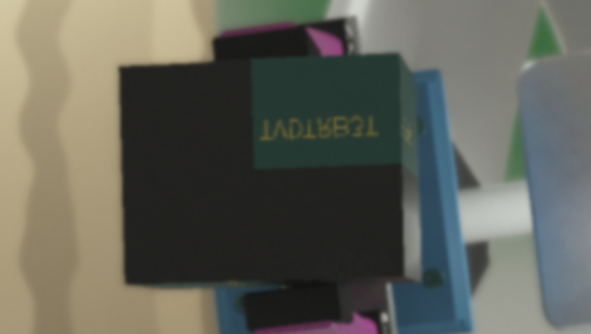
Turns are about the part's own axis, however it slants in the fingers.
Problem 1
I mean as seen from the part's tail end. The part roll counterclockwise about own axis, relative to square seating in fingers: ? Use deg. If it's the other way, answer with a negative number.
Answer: 6
